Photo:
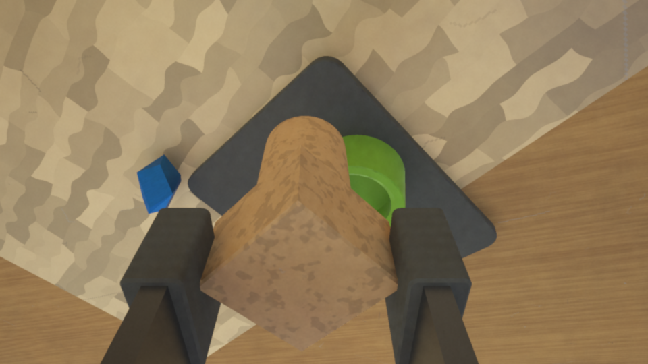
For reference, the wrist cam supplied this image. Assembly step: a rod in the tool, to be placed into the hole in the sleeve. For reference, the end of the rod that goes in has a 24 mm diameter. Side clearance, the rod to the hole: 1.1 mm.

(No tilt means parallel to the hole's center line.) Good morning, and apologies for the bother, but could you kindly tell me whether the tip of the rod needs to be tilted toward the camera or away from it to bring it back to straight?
Toward
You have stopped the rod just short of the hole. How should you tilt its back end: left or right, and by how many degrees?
Left, 9°
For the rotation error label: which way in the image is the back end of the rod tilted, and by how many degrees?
Right, 9°
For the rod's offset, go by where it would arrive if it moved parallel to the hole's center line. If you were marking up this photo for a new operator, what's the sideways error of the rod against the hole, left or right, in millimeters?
Left, 19.2 mm
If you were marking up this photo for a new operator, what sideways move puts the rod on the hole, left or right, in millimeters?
Right, 19.2 mm
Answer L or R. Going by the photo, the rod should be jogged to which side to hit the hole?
R
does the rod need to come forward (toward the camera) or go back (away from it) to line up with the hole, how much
back, 26.3 mm
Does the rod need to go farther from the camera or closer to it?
Farther from the camera, by 26.3 mm.
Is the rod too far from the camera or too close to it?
Too close to the camera, by 26.3 mm.
